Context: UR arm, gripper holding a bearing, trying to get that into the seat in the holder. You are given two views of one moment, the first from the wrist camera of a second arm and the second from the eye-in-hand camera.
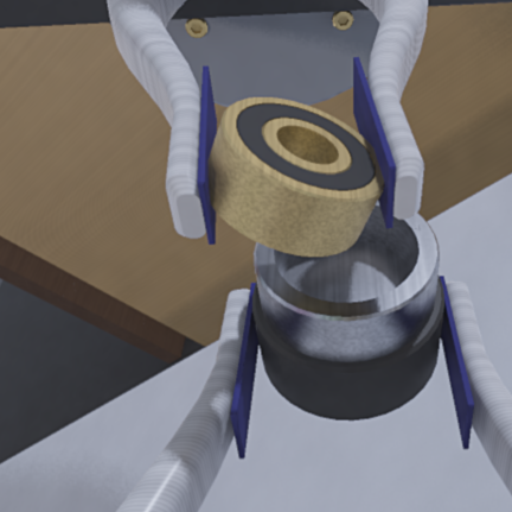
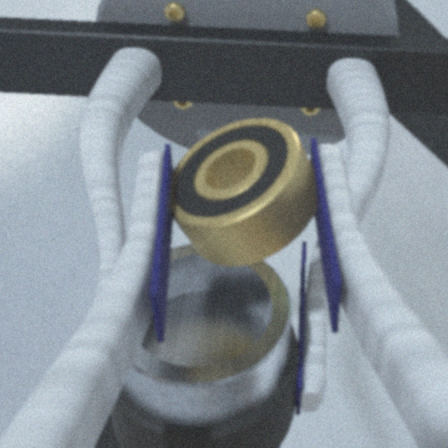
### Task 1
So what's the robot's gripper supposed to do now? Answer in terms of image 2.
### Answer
Swing the bearing's back end 24 degrees right and 3 degrees to the far side, pivoting on its leading end. Move the bearing 8.6 mm left and 5.5 mm to the near side. Then guide it straight in.

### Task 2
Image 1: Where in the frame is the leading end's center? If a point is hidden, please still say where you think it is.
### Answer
(284, 199)

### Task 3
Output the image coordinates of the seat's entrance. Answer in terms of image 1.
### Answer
(346, 247)

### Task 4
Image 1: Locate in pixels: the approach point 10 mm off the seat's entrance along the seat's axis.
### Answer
(344, 197)

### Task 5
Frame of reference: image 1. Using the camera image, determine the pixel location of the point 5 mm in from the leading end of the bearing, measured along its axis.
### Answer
(297, 169)

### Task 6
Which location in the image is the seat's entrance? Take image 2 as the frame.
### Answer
(200, 305)

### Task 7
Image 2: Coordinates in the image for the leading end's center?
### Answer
(254, 207)

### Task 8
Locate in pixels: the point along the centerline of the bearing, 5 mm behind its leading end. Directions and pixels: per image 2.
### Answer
(241, 185)

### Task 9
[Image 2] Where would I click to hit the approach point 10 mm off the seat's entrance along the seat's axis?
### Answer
(198, 260)

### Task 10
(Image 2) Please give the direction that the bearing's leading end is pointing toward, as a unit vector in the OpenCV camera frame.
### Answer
[0.38, 0.73, 0.56]

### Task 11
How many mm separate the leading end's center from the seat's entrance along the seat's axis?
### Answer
15.2 mm

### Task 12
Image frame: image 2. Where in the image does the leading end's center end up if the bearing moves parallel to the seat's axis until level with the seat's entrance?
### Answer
(253, 277)

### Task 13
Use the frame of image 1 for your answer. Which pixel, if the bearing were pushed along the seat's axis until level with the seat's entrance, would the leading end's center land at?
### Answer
(294, 280)

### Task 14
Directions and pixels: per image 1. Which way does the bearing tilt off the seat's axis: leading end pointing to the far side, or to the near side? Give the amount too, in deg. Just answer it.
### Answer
4 degrees to the near side

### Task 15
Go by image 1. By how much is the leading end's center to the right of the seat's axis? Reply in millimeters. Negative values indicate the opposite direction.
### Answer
-8.2

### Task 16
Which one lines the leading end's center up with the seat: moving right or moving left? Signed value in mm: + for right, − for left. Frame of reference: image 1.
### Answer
8.2
